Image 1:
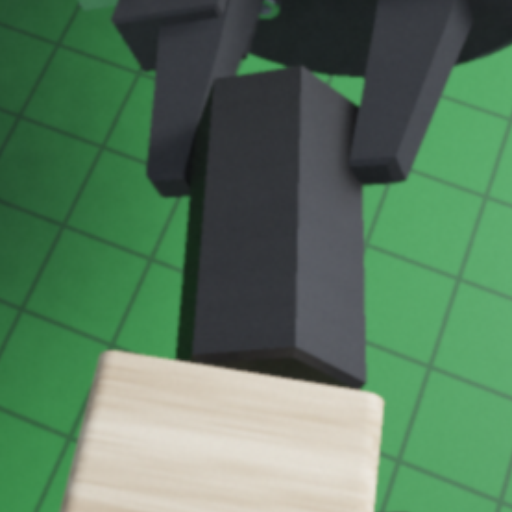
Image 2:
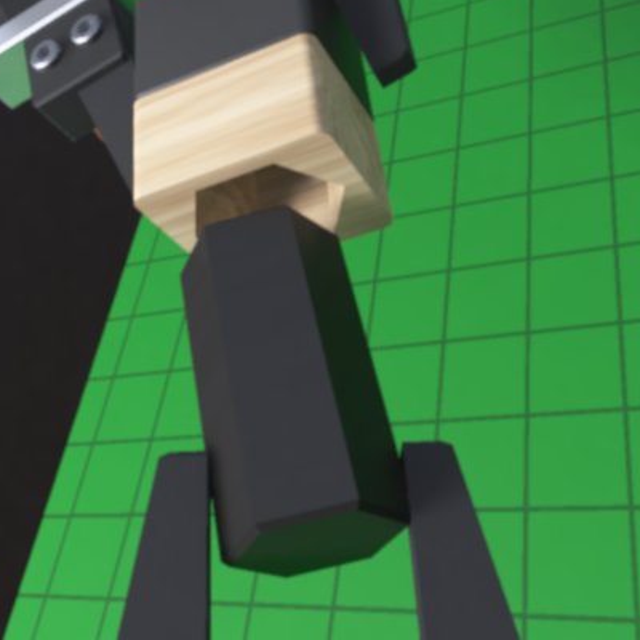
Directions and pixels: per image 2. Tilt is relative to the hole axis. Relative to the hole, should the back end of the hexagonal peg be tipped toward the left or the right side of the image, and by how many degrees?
Toward the left side, 6 degrees

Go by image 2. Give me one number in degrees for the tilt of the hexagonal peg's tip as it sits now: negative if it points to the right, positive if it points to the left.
+6°

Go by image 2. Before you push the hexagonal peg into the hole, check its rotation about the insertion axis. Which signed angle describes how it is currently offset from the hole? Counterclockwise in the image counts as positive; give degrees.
-17°

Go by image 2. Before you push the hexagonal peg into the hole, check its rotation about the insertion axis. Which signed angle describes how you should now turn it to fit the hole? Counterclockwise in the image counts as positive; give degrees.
+17°

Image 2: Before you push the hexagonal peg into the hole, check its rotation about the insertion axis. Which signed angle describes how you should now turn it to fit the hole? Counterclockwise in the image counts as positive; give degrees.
+17°

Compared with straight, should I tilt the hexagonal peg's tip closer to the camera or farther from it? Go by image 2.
Closer to the camera.

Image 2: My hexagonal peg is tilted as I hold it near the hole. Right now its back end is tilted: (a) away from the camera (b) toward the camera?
b

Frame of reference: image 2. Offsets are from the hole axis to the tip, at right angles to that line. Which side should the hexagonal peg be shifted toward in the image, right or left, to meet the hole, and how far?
Right, 1.7 mm

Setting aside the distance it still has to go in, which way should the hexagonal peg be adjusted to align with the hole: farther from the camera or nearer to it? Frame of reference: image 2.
Nearer

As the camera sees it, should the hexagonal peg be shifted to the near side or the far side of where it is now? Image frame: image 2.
the near side
